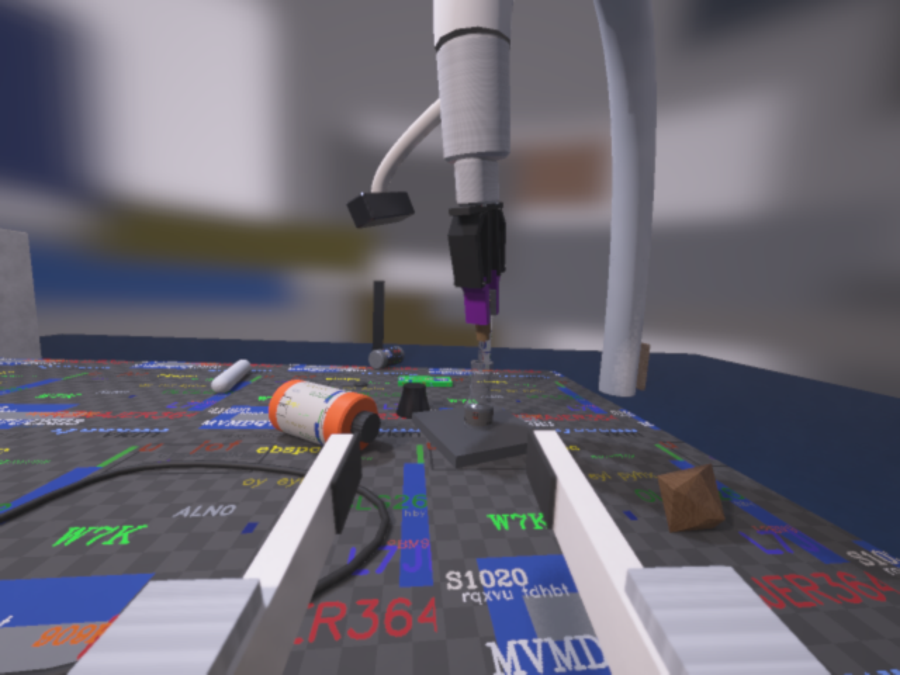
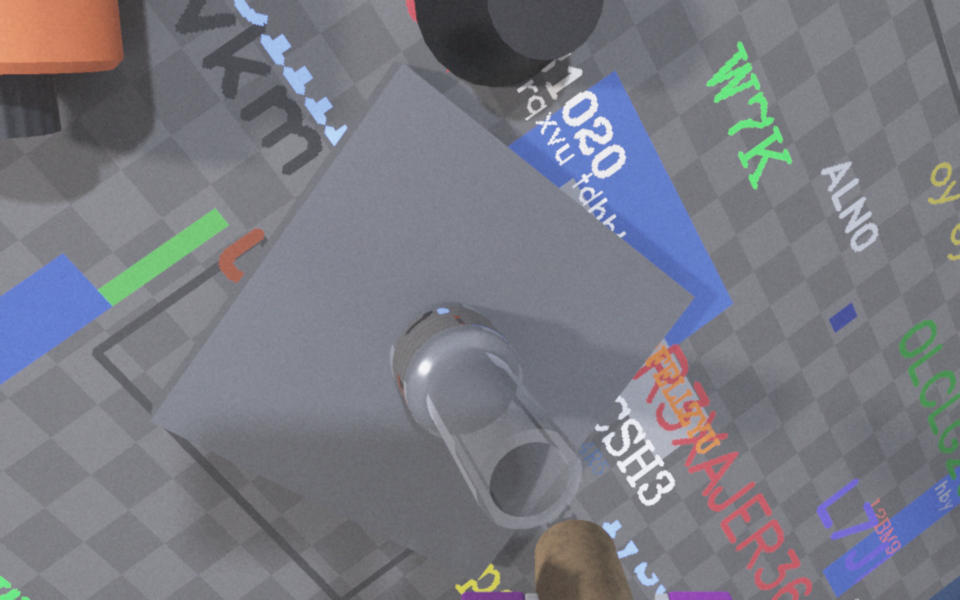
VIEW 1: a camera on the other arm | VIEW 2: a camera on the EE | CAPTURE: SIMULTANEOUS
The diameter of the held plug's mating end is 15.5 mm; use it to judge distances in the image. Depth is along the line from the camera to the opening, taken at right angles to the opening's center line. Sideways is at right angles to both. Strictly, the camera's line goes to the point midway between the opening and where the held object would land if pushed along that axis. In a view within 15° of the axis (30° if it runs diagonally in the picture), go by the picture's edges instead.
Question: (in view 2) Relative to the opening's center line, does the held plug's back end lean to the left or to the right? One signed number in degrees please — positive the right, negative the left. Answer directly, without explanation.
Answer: -14
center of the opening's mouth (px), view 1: (482, 361)
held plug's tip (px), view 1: (483, 338)
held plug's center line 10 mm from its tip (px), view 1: (483, 329)
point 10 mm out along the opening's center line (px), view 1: (482, 352)
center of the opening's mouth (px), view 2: (529, 480)
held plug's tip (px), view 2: (575, 554)
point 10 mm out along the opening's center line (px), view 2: (548, 507)
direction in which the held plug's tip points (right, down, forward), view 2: [0.00, -0.33, 0.94]
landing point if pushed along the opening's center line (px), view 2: (526, 481)
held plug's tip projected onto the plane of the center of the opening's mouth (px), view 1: (482, 362)

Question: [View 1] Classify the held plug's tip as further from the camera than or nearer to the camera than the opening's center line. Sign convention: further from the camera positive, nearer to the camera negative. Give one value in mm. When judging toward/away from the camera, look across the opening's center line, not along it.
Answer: -1

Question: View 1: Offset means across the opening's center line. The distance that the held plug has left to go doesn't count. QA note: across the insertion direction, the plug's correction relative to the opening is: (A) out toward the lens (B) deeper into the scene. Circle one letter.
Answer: B
